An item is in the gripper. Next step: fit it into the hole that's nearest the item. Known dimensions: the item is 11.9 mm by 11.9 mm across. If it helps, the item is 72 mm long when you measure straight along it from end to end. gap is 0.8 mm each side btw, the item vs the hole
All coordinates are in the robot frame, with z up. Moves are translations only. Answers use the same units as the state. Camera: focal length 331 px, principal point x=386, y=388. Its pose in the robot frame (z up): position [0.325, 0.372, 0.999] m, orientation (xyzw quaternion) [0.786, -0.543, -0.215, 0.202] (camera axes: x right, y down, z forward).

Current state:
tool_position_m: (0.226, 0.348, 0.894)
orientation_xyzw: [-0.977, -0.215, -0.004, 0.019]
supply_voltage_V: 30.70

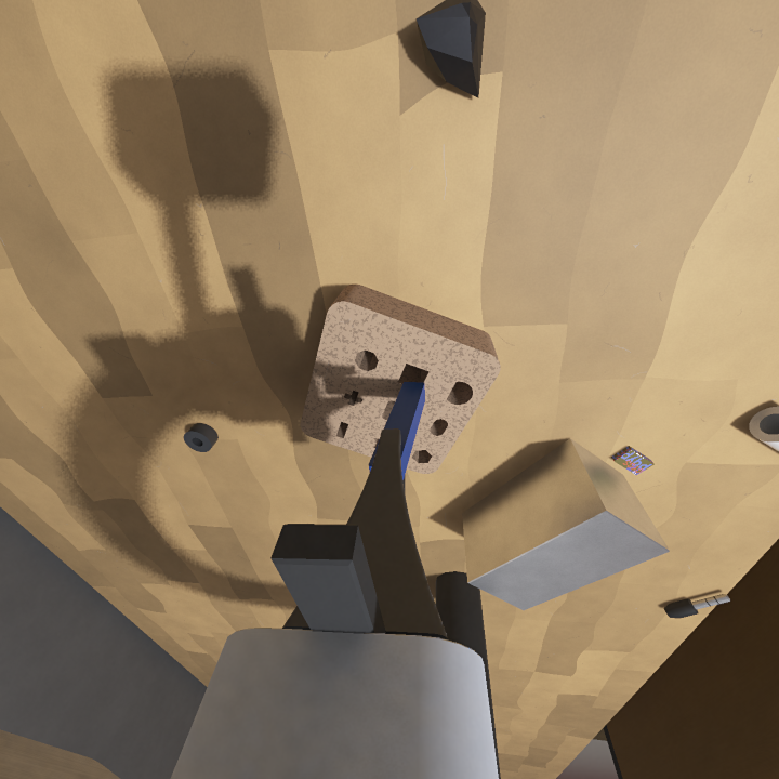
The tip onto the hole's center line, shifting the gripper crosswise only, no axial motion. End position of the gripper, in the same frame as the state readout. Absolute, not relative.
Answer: (0.233, 0.352, 0.894)
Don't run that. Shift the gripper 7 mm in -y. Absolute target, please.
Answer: (0.226, 0.341, 0.894)
